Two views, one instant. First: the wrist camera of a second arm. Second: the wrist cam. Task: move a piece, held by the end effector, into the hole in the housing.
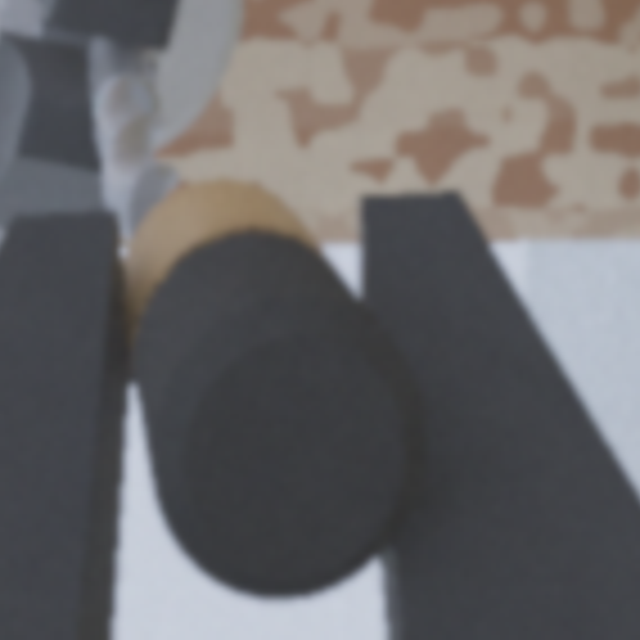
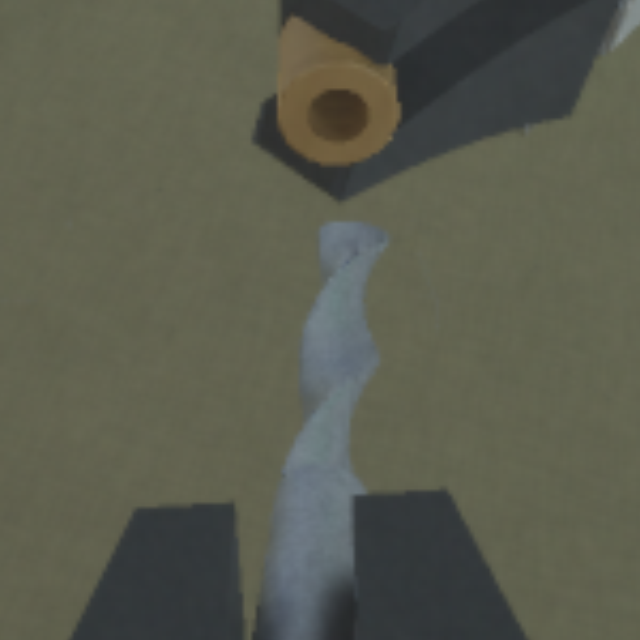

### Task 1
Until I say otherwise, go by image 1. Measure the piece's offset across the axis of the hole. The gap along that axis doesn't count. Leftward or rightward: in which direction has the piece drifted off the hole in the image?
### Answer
Leftward
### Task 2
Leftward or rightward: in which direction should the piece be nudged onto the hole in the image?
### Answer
Rightward
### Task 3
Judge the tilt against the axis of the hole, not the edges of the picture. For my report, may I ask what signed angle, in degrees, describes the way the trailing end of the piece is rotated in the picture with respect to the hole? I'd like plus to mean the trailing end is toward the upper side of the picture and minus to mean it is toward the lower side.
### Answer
+7°
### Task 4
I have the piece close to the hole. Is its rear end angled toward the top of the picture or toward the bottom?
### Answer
Top
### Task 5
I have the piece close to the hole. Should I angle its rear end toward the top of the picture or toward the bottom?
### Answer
Bottom
